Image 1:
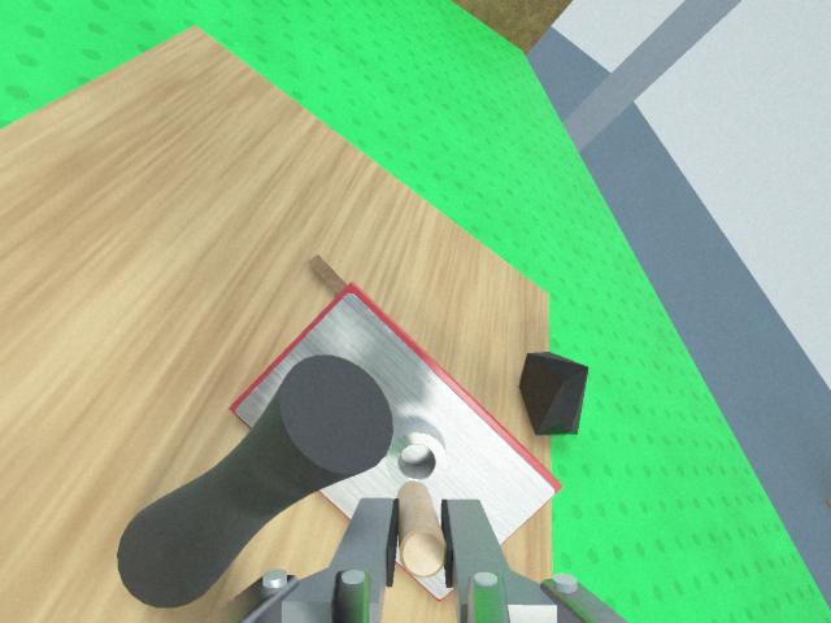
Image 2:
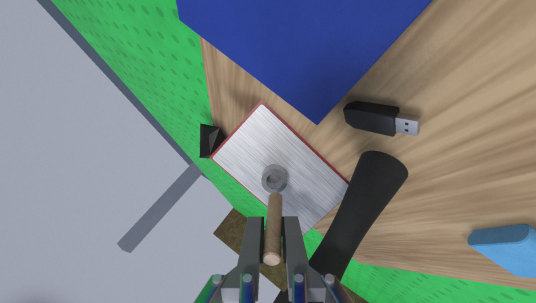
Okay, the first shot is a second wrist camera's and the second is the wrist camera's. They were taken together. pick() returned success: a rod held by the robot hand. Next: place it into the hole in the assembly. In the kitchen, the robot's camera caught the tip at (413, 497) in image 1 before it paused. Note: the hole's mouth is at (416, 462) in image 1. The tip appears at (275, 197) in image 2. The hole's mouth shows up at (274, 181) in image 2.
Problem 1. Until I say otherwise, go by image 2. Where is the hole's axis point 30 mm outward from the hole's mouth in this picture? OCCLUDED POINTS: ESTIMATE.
(274, 194)

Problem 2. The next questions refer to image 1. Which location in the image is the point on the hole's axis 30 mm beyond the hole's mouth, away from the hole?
(415, 497)

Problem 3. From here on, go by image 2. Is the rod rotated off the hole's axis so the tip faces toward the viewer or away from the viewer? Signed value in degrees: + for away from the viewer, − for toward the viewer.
-14

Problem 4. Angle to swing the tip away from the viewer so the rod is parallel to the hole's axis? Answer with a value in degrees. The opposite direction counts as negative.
14

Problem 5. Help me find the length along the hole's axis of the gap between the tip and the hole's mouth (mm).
32.5

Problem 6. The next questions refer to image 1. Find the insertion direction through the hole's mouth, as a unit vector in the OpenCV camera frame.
[0.01, -0.12, 0.99]

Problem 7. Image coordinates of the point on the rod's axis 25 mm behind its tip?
(416, 516)

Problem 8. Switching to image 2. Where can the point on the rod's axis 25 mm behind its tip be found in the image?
(274, 219)

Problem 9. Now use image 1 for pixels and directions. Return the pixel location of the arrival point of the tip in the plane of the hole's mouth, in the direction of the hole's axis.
(414, 459)

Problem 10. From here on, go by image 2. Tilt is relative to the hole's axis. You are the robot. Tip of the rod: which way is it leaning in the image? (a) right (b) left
a

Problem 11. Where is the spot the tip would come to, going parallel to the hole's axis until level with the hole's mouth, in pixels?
(275, 182)

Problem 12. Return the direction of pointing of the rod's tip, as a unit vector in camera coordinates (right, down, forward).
[0.07, -0.47, 0.88]
